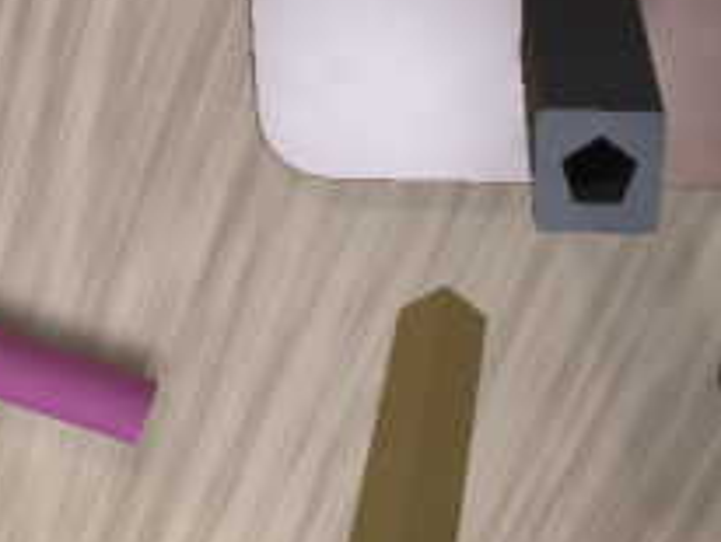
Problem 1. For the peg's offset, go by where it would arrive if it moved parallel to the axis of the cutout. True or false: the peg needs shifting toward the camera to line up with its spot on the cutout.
False
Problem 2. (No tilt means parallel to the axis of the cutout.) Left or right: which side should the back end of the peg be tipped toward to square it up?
Right
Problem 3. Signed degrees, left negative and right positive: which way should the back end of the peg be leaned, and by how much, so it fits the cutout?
+4°
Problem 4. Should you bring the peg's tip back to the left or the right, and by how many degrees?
The left, 4°
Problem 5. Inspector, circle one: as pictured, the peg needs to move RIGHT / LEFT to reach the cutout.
Right
